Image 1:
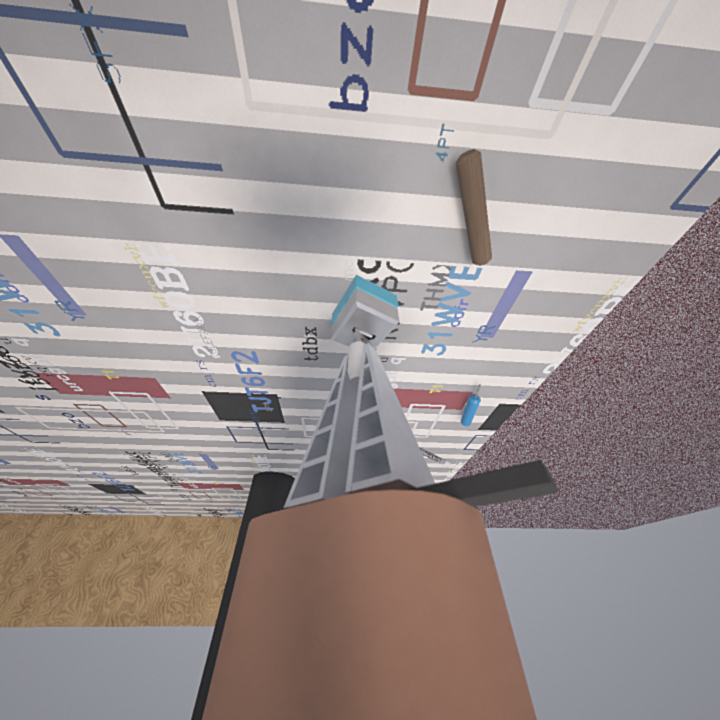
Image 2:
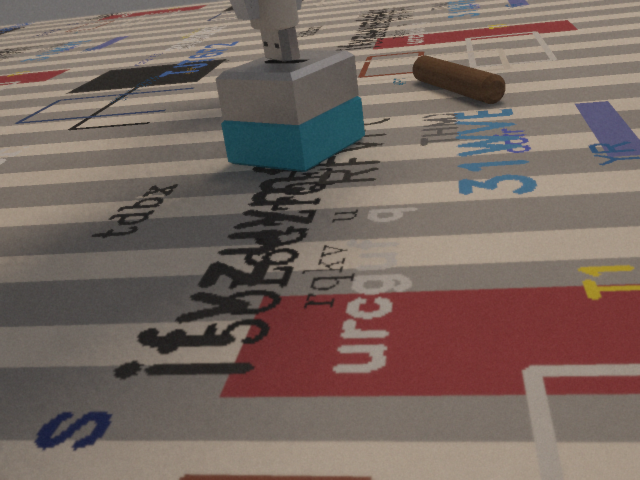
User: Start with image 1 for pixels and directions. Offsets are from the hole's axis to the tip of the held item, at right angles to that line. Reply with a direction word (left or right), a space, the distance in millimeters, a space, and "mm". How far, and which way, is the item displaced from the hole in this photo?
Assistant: left 0.6 mm
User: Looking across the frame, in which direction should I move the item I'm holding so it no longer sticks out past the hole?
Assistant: To the right.
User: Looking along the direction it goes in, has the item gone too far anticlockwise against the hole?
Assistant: No
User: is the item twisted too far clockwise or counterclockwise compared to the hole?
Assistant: clockwise
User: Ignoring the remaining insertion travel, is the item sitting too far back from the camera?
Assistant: Yes.
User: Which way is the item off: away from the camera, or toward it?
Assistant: away
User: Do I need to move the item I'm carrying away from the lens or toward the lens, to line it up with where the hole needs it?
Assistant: I need to move it toward the lens.
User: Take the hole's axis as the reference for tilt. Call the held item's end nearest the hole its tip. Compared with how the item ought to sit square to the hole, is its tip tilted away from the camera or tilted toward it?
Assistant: Toward it
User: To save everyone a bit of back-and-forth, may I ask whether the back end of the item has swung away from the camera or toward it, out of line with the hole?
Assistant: Away
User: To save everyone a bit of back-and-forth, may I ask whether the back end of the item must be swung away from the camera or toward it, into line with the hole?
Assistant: Toward
